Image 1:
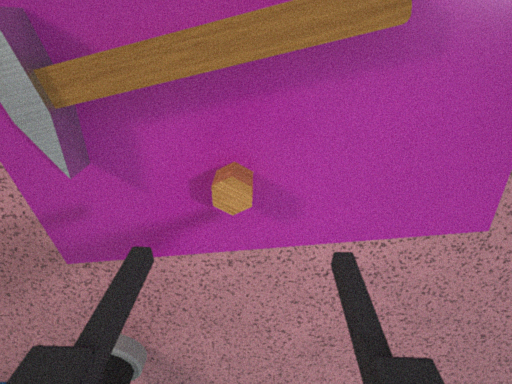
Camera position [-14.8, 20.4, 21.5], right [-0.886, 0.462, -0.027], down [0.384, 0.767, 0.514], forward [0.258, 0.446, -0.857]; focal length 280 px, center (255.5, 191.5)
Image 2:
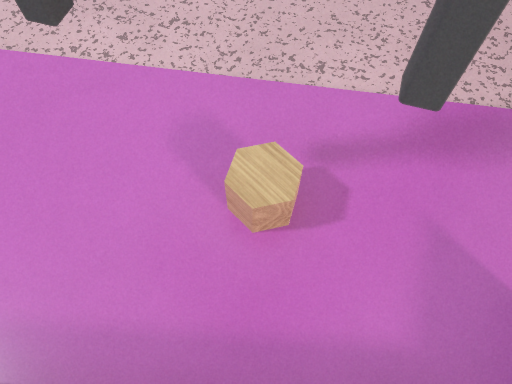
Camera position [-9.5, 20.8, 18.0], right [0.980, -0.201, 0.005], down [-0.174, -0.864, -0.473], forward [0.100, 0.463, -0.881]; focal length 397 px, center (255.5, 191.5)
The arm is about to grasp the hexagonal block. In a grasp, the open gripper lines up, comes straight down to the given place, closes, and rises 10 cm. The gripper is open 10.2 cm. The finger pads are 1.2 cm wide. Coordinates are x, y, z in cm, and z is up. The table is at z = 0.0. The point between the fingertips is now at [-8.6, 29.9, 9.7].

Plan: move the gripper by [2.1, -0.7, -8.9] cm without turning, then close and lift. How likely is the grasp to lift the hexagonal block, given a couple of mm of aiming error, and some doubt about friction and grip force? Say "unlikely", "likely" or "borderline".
likely
